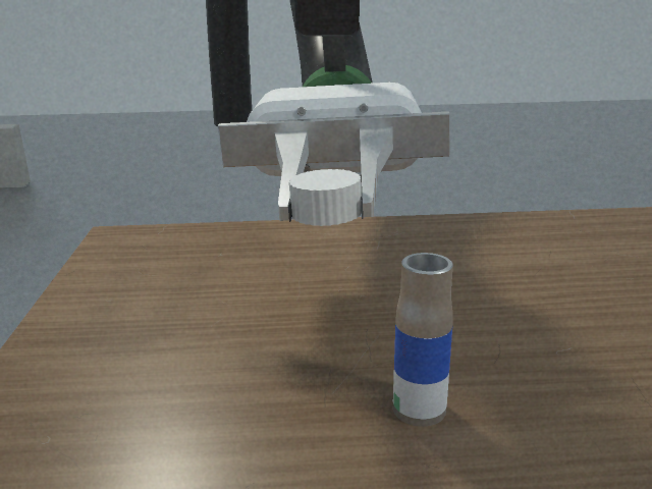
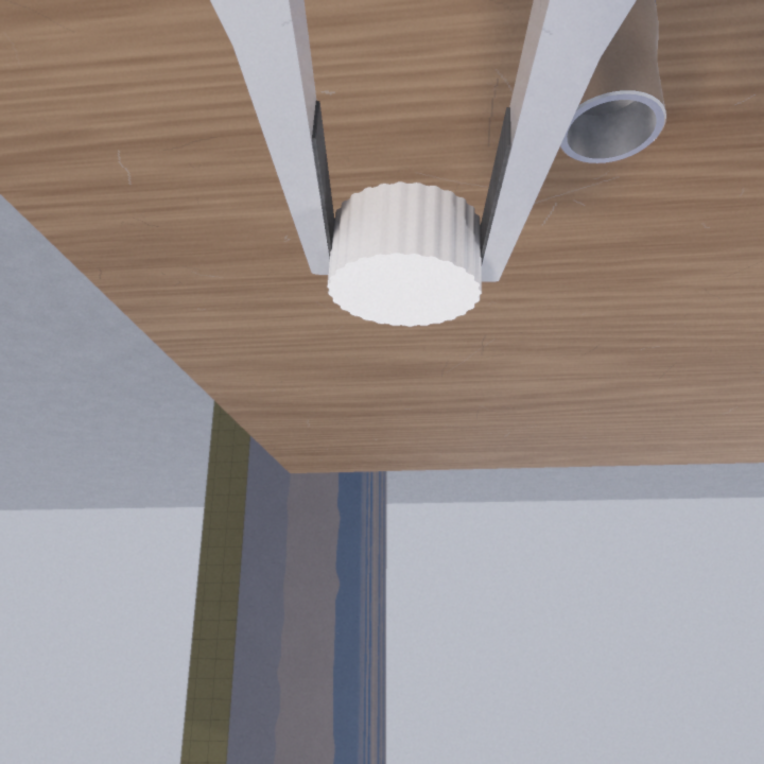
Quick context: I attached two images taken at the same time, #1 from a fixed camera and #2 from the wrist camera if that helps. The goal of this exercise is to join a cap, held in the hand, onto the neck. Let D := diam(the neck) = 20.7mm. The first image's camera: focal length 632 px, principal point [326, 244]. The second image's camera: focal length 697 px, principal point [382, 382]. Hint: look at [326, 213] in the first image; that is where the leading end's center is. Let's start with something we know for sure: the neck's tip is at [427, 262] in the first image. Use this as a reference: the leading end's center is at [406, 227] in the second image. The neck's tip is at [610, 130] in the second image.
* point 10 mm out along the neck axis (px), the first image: [428, 239]
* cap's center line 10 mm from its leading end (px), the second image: [404, 274]
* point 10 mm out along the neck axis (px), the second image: [616, 172]
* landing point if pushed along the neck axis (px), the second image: [406, 134]
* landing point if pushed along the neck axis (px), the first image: [327, 263]

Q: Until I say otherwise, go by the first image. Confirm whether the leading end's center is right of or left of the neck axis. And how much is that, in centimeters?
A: left, 4.06 cm

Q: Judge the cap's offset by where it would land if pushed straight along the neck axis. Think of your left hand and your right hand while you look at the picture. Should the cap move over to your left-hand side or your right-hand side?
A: It should move over to the right-hand side.

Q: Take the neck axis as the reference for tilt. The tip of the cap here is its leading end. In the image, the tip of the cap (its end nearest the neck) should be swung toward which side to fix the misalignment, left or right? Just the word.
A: left

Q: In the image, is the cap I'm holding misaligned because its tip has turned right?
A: Yes

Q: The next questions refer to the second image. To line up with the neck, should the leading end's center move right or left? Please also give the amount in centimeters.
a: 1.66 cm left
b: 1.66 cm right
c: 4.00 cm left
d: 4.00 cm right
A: d

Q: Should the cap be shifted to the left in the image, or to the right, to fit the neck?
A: It should be shifted to the right.
